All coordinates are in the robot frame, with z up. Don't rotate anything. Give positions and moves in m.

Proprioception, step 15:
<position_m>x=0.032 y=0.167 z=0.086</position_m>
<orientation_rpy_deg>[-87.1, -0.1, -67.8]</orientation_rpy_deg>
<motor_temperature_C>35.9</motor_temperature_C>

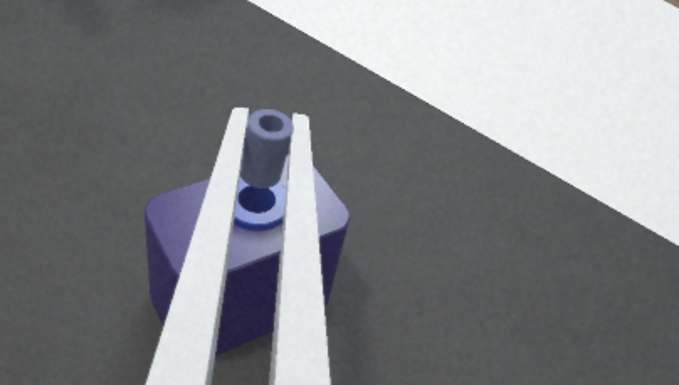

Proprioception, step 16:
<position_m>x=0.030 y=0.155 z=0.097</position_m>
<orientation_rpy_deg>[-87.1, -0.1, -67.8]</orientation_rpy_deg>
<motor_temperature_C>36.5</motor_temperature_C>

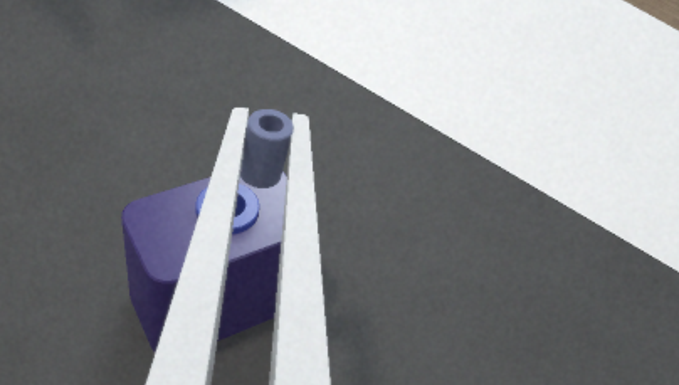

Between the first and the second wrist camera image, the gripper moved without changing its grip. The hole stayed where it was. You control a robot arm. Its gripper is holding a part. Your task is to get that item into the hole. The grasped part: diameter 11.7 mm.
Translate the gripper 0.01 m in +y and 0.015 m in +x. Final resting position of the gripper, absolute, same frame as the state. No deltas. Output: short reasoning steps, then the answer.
Now at x=0.030 y=0.155 z=0.097
Move by x=0.015 y=0.010 z=0.000
x: 0.030 + 0.015 = 0.045
y: 0.155 + 0.010 = 0.165
z: 0.097 + 0.000 = 0.097
Answer: x=0.045 y=0.165 z=0.097
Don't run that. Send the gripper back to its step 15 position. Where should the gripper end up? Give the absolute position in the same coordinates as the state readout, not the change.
x=0.032 y=0.167 z=0.086
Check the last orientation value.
[-87.1, -0.1, -67.8]
